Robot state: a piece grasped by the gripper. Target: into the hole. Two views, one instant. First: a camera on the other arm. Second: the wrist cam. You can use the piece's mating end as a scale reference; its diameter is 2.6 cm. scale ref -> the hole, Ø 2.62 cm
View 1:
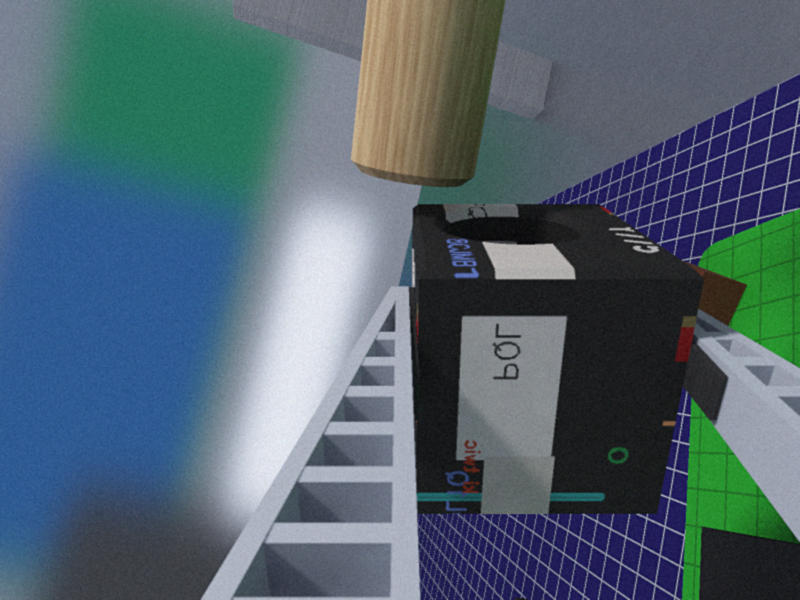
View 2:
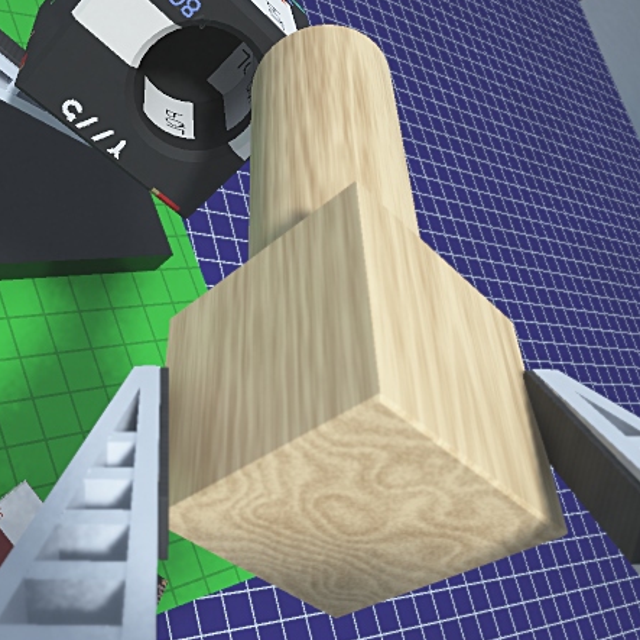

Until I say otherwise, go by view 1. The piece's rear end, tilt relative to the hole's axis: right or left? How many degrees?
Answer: right, 8°

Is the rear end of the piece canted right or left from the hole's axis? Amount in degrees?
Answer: right, 8°

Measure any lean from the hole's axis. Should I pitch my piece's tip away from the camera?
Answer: Yes.

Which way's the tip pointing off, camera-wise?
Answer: Toward the camera.

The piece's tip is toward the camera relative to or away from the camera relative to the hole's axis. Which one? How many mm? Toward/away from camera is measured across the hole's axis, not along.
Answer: away, 12 mm

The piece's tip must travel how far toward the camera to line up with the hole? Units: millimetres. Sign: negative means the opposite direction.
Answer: 12

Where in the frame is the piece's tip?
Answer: [411, 176]

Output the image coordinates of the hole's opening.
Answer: [510, 223]

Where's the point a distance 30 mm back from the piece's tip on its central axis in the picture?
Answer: [433, 20]

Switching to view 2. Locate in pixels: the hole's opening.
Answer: [198, 94]

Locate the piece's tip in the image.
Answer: [319, 85]

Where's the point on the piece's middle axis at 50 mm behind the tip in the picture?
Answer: [333, 259]

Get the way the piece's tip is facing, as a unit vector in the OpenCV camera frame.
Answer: [0.08, -0.76, 0.65]

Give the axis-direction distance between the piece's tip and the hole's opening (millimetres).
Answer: 7 mm

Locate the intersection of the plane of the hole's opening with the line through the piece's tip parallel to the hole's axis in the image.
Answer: [315, 71]

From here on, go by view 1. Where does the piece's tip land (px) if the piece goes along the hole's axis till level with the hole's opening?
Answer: [411, 207]
